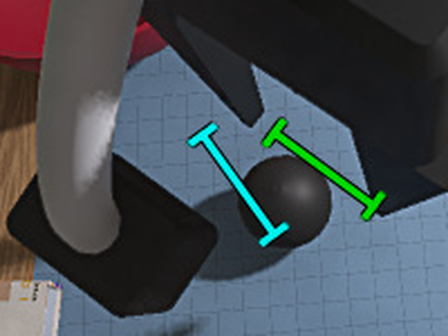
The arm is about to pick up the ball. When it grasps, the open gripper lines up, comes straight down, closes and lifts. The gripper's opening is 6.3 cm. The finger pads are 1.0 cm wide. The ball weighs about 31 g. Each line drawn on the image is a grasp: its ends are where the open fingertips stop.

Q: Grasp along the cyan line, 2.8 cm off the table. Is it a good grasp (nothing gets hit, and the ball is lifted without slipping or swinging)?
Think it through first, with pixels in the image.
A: Open fingertips: [202, 134] and [274, 234]
Way in: a finger hits the ball at [276, 223].
Answer: No
